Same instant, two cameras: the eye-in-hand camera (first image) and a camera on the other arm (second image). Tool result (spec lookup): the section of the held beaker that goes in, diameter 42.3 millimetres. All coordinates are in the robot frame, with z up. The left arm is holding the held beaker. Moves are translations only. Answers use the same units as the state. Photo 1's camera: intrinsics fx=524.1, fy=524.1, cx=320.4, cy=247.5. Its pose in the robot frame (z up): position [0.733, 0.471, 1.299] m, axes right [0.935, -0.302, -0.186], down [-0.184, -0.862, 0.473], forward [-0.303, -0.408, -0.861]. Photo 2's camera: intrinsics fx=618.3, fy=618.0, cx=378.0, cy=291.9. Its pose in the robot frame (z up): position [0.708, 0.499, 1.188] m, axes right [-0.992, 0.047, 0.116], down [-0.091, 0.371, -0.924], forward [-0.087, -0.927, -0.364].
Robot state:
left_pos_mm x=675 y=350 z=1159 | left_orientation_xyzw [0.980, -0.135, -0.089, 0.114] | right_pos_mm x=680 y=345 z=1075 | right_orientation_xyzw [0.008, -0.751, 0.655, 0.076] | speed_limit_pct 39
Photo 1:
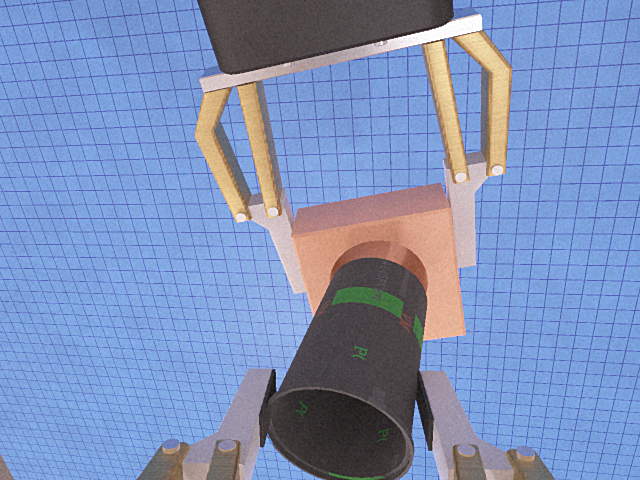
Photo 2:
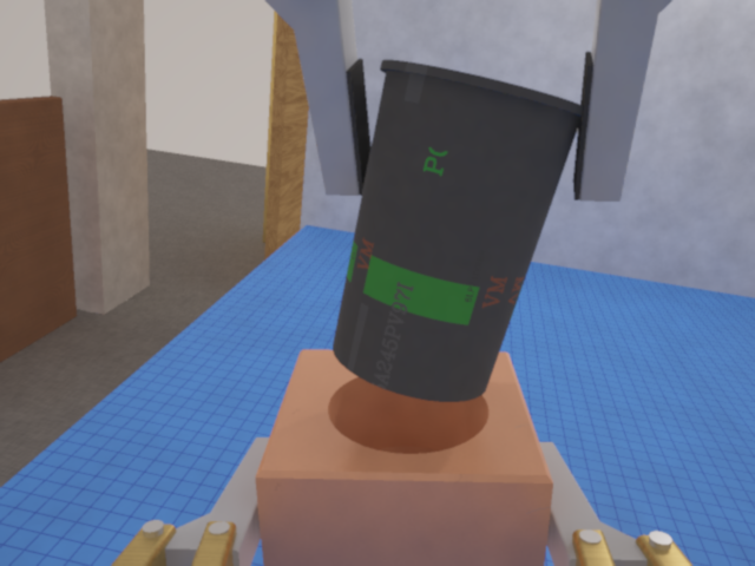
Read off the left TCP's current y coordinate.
350
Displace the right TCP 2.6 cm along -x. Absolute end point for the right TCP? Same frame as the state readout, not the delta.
x=654 y=345 z=1075
